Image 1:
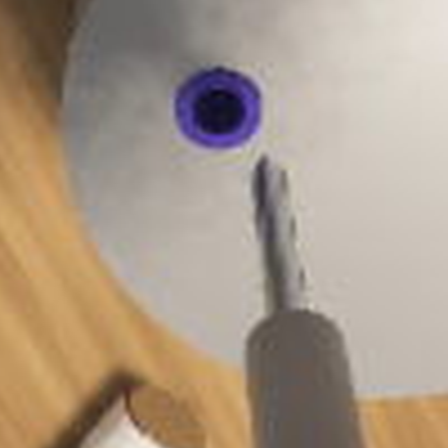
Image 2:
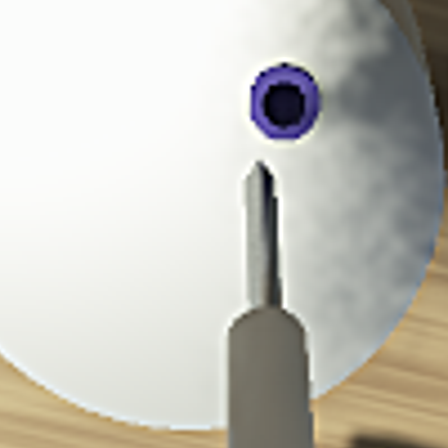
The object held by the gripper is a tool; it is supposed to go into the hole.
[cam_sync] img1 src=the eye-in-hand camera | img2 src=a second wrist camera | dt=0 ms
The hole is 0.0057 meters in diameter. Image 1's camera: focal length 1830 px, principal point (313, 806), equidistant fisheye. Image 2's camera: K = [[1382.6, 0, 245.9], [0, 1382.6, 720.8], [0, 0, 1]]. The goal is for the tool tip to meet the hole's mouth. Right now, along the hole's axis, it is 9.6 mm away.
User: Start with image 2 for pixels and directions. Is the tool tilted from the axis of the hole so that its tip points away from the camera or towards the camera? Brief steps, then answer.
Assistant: If it were straight, the tool would be seen about 21° from end-on
It's seen about 26° from end-on
Its rear end leans 26 - 21 = 5° away from the camera, so its tip points towards the camera
So: towards
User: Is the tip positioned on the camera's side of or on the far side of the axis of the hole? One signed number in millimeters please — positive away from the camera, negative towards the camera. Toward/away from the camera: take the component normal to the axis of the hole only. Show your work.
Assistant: Image 2: tip at (259, 161), hole at (284, 105)
Image 1: tip at (264, 156), hole at (218, 112)
Let g be the gap along the axis, d the offset away from image 2's camera, and s the offset to the right in image 2
s ≈ -3.1 mm
In image 2 it looks 6.6 mm out along the axis: 0.33 g + 0.94 d + 0.02 s = 6.6
In image 1 it looks 4.6 mm out along the axis: 0.46 g - 0.54 d - 0.71 s = 4.6
Solving: g = 9.6 mm, d = 3.7 mm
So: 3.7
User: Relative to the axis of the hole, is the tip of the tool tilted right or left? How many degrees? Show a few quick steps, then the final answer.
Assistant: Tip at (259, 161)
50 mm back along its center line: (268, 390)
If it were straight, that would be at (252, 352)
The difference has a component of 16.3 px right
At about 9.66 px/mm, that's 16.3 / 9.66 = 1.7 mm
Its rear end leans asin(1.7 / 50) = 2° that way, so its tip points left
So: left, 2°
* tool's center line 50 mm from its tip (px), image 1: (303, 407)
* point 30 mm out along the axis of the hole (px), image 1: (215, 256)
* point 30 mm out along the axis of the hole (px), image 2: (284, 198)
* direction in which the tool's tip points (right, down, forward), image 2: [-0.01, -0.75, 0.66]
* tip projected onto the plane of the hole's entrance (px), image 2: (260, 133)
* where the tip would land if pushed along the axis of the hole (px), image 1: (263, 115)
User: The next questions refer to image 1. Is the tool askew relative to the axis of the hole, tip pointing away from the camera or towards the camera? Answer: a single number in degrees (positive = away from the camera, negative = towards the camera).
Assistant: 5
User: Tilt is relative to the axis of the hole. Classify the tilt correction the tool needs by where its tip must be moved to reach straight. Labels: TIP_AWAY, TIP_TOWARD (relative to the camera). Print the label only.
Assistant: TIP_TOWARD
